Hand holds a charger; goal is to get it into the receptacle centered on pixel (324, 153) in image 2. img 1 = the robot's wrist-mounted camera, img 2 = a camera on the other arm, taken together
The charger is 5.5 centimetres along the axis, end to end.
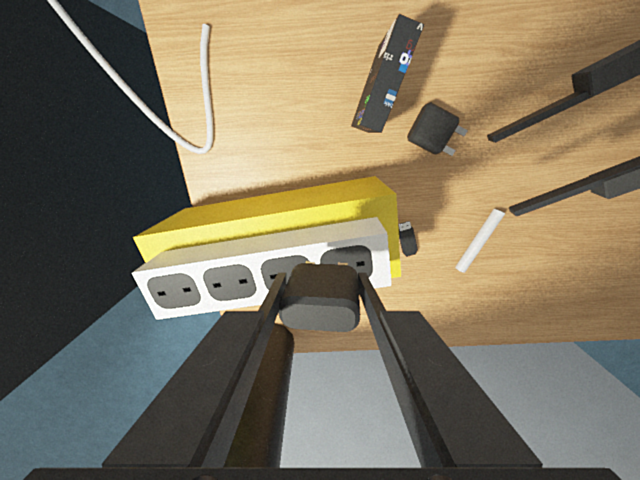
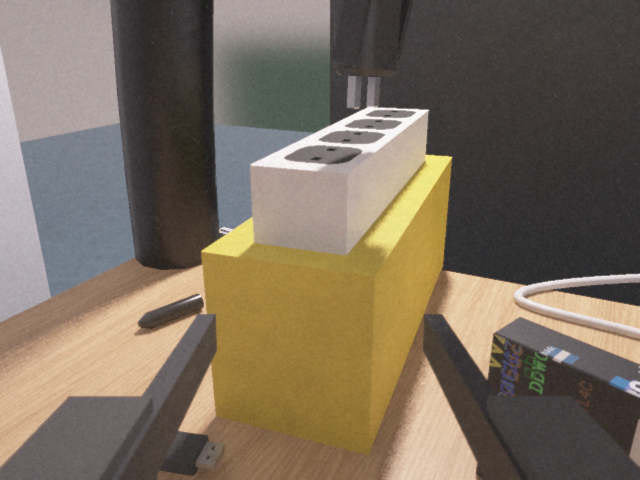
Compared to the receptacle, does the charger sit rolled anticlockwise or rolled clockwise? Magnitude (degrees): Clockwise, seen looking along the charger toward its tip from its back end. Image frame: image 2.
9.7° clockwise

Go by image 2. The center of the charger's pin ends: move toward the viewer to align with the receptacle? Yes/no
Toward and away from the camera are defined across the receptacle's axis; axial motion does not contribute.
yes

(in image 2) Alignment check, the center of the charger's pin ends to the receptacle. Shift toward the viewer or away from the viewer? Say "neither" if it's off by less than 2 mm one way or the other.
toward

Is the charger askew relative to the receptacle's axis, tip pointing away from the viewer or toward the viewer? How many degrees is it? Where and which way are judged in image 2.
4.9° toward

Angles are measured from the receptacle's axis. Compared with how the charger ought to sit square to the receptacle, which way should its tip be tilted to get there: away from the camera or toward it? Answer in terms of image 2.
Away from the camera

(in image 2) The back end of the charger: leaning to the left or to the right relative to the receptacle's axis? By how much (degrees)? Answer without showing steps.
2.1° right
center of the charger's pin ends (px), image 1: [326, 264]
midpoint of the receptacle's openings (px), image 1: [346, 265]
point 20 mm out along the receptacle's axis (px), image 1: [349, 279]
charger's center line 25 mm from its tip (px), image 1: [323, 284]
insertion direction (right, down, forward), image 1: [0.00, -0.39, 0.92]
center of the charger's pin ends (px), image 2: [363, 107]
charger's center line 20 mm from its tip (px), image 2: [365, 65]
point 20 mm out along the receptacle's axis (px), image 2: [324, 113]
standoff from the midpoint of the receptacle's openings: 21 mm
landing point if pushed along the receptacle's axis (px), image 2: [362, 150]
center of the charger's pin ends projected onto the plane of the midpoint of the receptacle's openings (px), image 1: [326, 250]
